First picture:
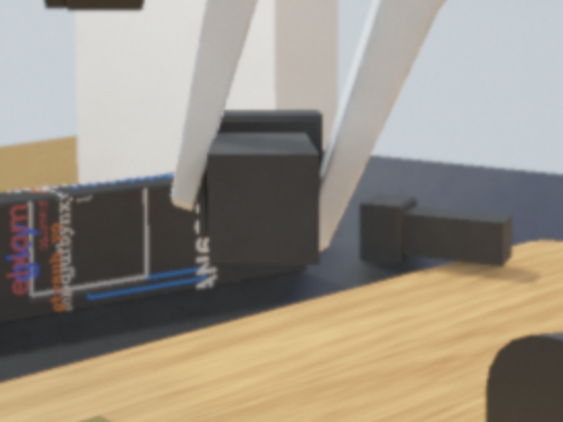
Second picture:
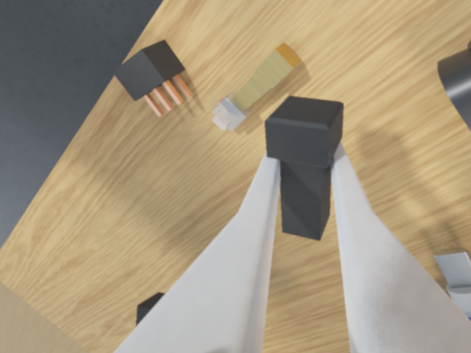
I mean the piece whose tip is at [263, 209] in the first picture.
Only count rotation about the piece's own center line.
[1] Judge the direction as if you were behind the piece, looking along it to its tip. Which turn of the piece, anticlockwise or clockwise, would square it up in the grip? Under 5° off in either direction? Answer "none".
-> Anticlockwise
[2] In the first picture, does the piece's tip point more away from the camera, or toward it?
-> Toward
